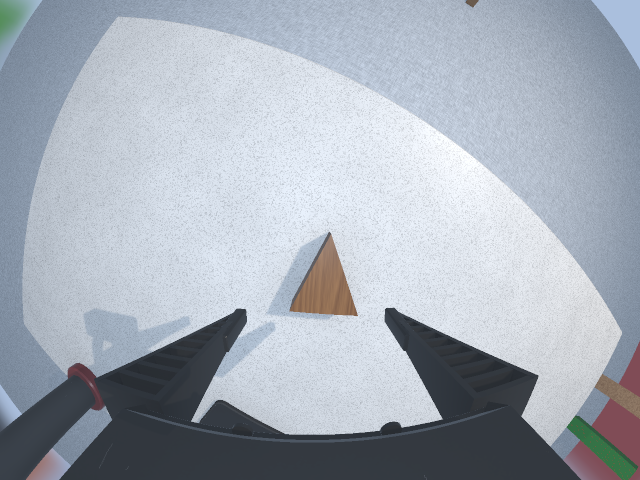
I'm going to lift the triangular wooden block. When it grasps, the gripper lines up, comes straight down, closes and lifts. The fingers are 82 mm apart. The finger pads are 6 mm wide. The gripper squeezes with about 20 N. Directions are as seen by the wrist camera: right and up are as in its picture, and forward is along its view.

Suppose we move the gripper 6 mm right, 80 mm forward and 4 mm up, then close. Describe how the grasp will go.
It's held firmly, and lifts cleanly.
